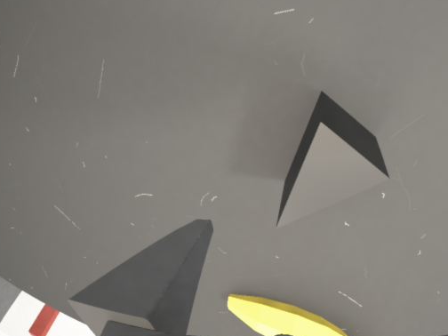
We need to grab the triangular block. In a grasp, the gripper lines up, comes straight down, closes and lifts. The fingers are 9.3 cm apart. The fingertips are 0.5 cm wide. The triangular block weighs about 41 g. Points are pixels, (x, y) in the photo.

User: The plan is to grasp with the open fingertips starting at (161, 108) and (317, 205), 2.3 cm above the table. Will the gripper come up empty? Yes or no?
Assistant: No
